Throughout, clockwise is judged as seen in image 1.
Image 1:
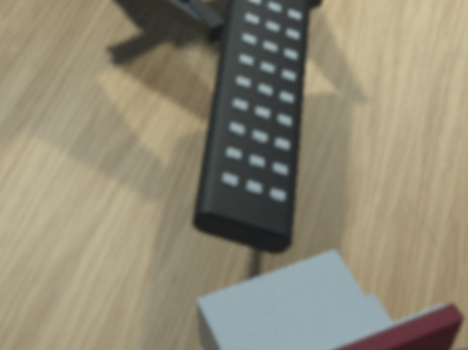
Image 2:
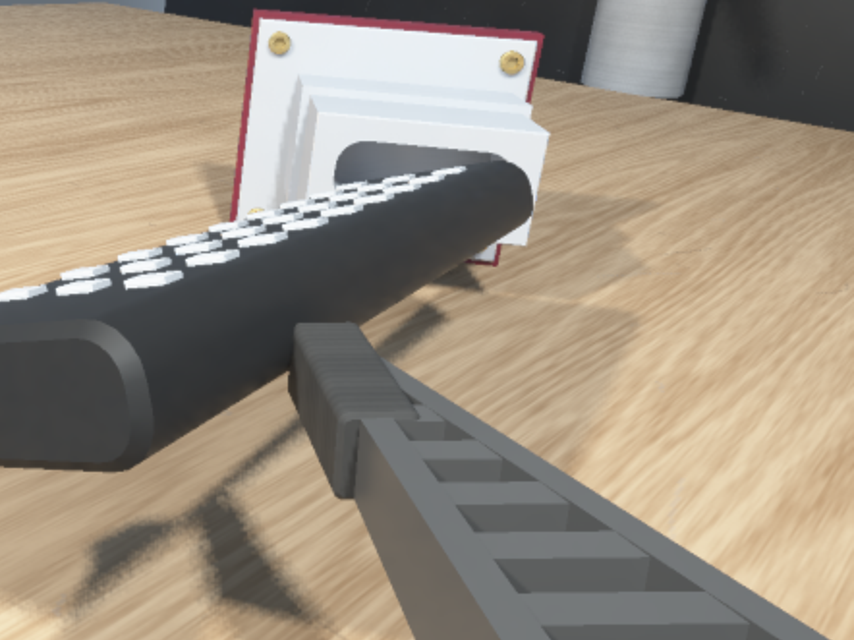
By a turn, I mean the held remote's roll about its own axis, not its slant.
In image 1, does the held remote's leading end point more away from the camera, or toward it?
toward
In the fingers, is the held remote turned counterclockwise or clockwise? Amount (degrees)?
clockwise, 13 deg
